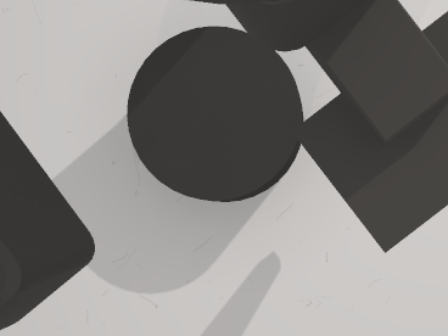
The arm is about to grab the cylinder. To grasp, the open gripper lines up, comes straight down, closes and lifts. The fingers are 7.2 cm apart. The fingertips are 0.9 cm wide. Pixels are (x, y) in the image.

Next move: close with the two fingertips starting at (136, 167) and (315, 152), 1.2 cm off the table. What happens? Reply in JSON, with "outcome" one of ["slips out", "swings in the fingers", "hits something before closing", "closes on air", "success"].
{"outcome": "success"}
